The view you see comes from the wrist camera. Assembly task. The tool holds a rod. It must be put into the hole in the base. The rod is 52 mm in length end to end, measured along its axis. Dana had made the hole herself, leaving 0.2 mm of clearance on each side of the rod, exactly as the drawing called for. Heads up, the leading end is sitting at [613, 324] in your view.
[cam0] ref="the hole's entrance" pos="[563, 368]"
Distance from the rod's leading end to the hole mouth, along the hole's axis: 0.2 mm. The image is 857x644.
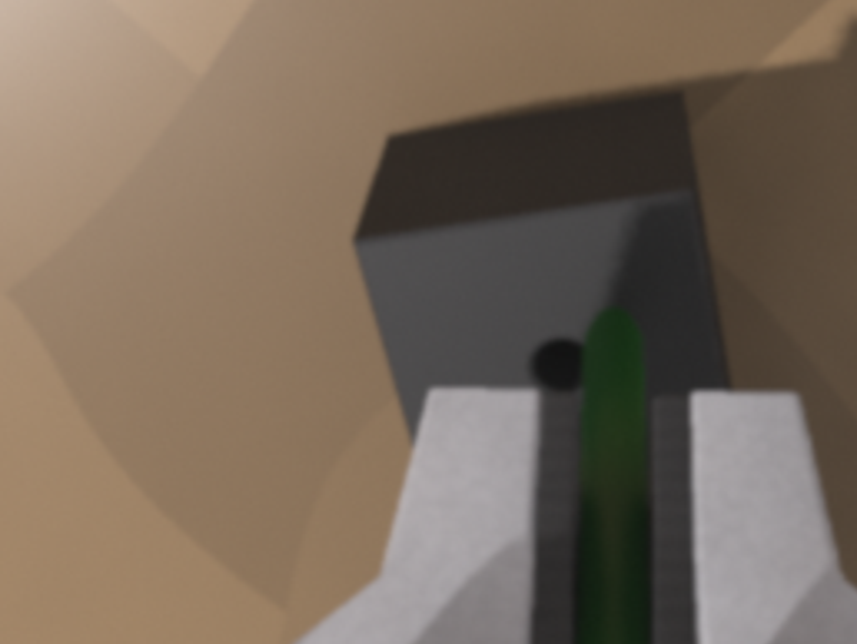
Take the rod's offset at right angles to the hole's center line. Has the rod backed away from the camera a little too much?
No
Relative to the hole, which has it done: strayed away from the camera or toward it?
toward
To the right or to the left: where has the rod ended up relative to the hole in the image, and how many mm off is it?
To the right, 4.0 mm
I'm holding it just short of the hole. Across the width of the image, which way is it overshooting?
To the right.
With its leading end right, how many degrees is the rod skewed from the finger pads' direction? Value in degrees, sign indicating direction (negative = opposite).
0
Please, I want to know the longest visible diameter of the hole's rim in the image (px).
62 px
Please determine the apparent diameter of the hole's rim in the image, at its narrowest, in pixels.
53 px
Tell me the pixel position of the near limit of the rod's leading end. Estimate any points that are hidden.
[614, 306]
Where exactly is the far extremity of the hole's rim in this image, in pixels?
[562, 394]
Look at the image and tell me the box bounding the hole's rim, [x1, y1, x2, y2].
[532, 341, 594, 394]
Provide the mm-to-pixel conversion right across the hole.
11.8
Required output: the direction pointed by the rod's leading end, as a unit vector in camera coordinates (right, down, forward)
[-0.07, -0.55, 0.83]
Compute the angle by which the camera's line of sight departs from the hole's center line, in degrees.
29°
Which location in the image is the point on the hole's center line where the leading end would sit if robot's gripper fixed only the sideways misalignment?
[563, 369]
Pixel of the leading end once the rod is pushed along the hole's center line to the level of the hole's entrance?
[613, 323]
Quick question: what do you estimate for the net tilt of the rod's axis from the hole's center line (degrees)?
2°
